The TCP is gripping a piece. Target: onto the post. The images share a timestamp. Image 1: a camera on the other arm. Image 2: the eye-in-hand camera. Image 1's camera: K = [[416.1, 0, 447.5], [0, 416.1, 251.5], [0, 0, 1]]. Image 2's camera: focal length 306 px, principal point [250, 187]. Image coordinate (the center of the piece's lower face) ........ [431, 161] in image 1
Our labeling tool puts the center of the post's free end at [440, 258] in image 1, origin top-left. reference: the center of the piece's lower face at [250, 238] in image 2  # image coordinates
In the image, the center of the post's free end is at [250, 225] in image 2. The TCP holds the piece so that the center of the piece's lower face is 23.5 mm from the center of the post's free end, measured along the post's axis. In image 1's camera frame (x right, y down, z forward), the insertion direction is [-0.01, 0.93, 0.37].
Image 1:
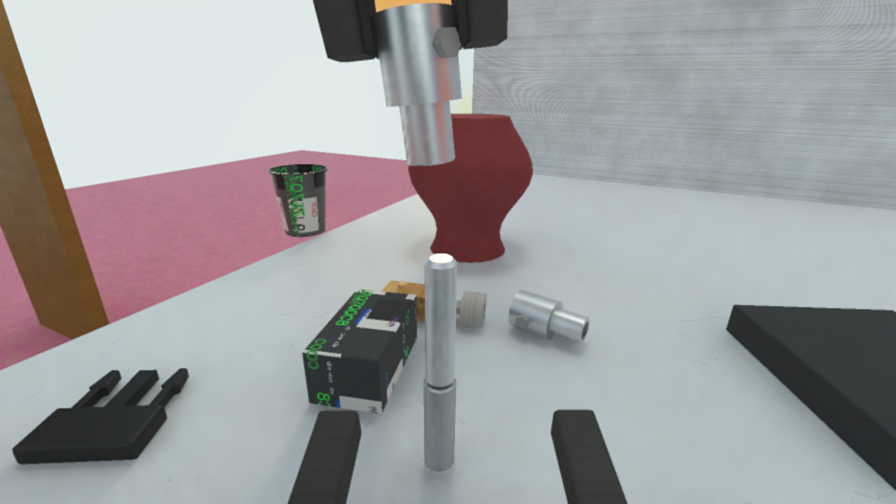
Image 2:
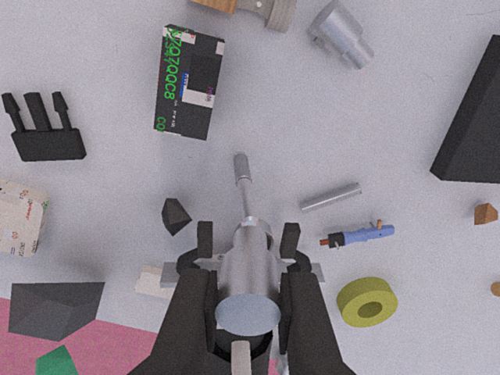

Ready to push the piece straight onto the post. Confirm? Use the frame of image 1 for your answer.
No. Swing the piece's back end 7° right, pivoting on its leading end. Shift the piece 0.28 cm right and 1.22 cm towards the camera. Then guide it straight on.
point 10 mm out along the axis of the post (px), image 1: [441, 222]
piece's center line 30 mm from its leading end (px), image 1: [416, 39]
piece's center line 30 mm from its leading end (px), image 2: [248, 299]
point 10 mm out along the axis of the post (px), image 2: [252, 238]
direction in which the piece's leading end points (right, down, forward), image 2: [0.02, -0.51, 0.86]
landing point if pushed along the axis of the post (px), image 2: [245, 204]
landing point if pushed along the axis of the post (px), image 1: [431, 242]

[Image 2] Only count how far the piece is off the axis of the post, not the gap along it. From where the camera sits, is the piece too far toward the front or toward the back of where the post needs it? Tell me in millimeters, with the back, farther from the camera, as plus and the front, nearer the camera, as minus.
-12.4 mm

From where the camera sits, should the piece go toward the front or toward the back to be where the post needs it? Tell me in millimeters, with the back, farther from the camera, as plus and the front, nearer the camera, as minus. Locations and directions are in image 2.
+12.4 mm
